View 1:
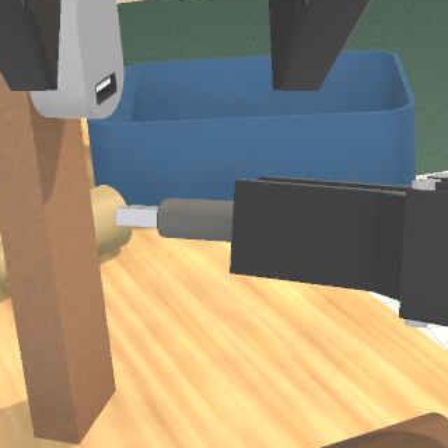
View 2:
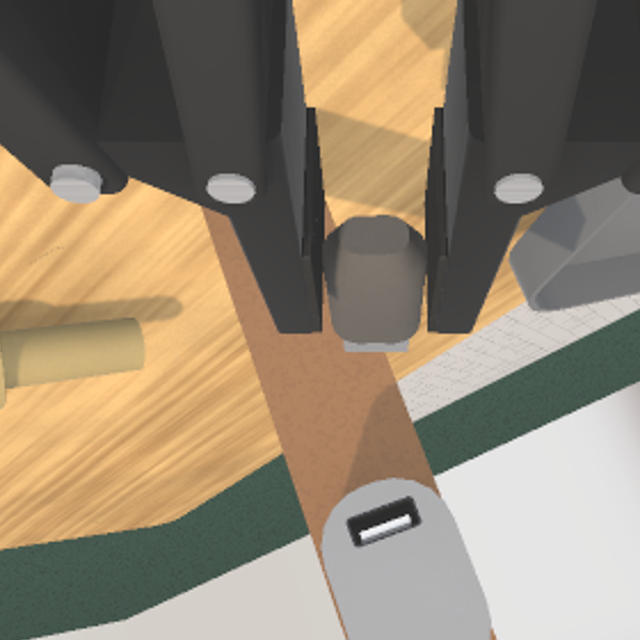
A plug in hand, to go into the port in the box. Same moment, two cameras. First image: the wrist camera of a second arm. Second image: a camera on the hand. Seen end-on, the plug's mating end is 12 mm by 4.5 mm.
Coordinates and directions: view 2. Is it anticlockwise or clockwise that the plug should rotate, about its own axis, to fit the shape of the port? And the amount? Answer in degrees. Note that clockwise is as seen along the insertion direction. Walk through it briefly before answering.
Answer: Across its tip, its midline runs from [344, 341] to [407, 341]
Matched to the port, that would run from [346, 351] to [405, 331]
So it's rolled about 20° clockwise
So: Anticlockwise, 20°
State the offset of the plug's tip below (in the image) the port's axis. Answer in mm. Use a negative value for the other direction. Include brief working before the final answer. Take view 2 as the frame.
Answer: Tip at [376, 341], port at [383, 521]
Gap along the axis ≈ 5.7 mm
Pushed straight in, it lands at [376, 351]
Its miss has a component of 170.1 px toward the top of the picture
Scale that way ≈ 5.11 px/mm
Offset = 170.1 / 5.11 = 33.3 mm
So: -33.3
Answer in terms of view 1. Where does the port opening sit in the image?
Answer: [106, 88]
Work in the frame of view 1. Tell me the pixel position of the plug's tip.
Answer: [124, 214]
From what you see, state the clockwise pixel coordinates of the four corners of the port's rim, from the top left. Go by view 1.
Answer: [95, 86], [114, 73], [116, 90], [97, 104]
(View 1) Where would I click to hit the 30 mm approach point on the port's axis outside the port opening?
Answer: [214, 89]
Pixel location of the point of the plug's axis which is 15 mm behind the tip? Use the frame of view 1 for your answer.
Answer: [177, 218]
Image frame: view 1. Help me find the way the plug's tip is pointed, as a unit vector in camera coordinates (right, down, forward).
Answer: [-0.93, -0.02, 0.36]
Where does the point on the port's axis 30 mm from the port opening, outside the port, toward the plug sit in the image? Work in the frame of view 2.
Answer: [383, 493]
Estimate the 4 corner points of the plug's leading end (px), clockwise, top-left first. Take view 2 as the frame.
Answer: [345, 330], [407, 330], [408, 352], [344, 352]
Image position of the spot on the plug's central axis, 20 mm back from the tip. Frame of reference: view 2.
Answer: [375, 300]
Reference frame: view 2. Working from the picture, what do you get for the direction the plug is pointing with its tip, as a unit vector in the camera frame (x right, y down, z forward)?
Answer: [0.01, 0.32, 0.95]
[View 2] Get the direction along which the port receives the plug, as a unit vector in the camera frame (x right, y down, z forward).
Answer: [0.01, 0.32, 0.95]
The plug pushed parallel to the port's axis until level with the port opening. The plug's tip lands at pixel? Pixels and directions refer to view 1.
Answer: [104, 213]
